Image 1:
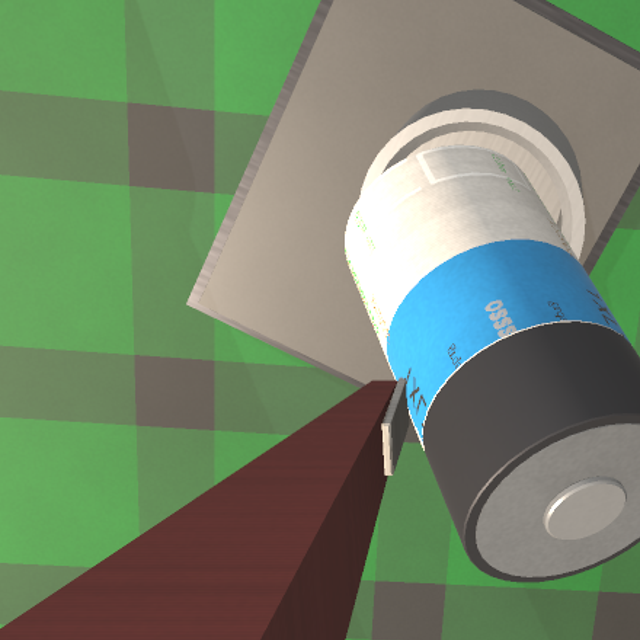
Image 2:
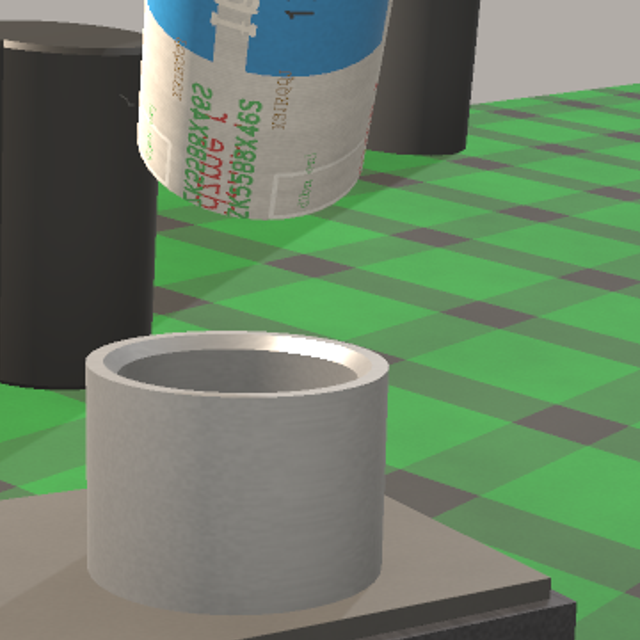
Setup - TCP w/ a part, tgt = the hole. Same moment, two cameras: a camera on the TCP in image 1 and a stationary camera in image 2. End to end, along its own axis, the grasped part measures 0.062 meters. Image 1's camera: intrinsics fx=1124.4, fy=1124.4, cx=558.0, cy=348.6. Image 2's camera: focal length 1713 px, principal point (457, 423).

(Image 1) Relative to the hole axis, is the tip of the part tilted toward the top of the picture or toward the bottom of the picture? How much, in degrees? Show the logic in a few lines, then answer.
Tip at (441, 228)
50 mm back along its center line: (552, 444)
If it were straight, that would be at (402, 321)
The difference has a component of 146.3 px toward the bottom of the picture
At about 7.12 px/mm, that's 146.3 / 7.12 = 20.5 mm
Its tail end leans asin(20.5 / 50) = 24° that way, so its tip points toward the top of the picture
Answer: up, 24°
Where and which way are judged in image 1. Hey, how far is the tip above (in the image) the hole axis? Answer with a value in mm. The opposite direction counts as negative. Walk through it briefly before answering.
Tip at (441, 228), hole at (471, 223)
Gap along the axis ≈ 30.8 mm
Pushed straight in, it lands at (457, 191)
Its miss has a component of 32.2 px toward the top of the picture
Scale that way ≈ 5.1 px/mm
Offset = 32.2 / 5.1 = 6.3 mm
Answer: 6.3
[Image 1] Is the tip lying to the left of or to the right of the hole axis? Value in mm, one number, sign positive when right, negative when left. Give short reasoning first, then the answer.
Tip at (441, 228), hole at (471, 223)
Gap along the axis ≈ 30.8 mm
Pushed straight in, it lands at (457, 191)
Its miss has a component of 13.3 px left
Scale that way ≈ 5.18 px/mm
Offset = 13.3 / 5.18 = 2.6 mm
Answer: -2.6
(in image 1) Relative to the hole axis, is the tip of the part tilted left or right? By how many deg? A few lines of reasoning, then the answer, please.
Tip at (441, 228)
50 mm back along its center line: (552, 444)
If it were straight, that would be at (402, 321)
The difference has a component of 142.0 px right
At about 7.64 px/mm, that's 142.0 / 7.64 = 18.6 mm
Its tail end leans asin(18.6 / 50) = 22° that way, so its tip points left
Answer: left, 22°
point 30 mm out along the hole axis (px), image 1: (458, 264)
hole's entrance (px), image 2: (238, 361)
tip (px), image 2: (251, 146)
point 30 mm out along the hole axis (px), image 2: (241, 156)
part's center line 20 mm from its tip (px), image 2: (265, 32)
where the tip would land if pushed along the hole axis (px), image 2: (248, 351)
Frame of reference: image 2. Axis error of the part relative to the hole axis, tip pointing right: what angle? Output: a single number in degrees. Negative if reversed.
-5
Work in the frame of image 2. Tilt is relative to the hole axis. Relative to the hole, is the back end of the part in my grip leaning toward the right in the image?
Yes
